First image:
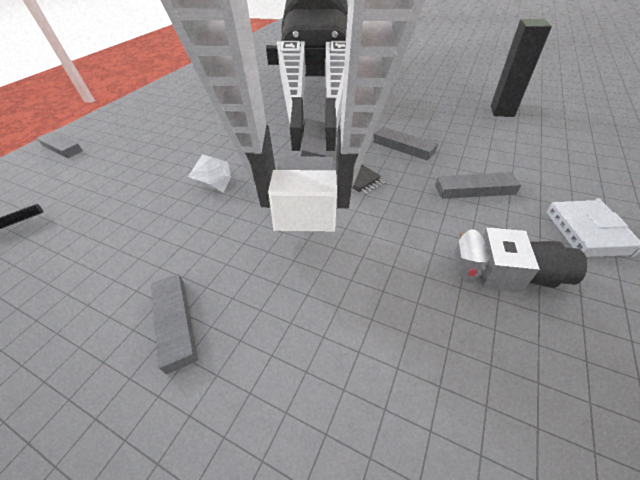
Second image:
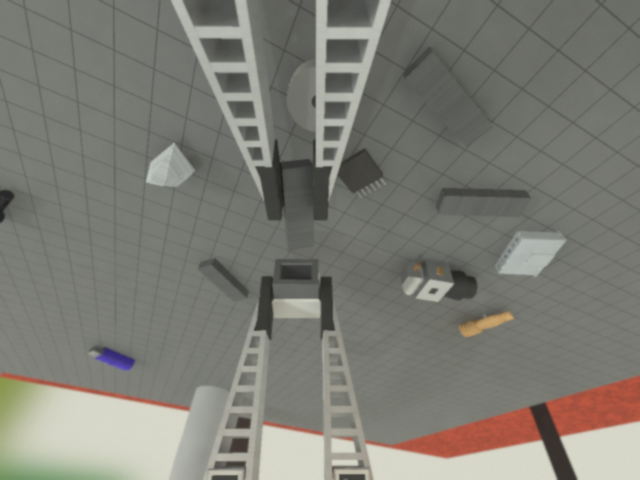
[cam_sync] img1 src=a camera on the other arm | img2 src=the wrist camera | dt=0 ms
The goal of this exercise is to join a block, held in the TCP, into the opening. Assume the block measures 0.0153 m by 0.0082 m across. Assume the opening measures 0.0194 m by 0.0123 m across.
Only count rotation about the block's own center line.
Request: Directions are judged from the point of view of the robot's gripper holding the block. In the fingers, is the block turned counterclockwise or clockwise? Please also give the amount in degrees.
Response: 14° counterclockwise
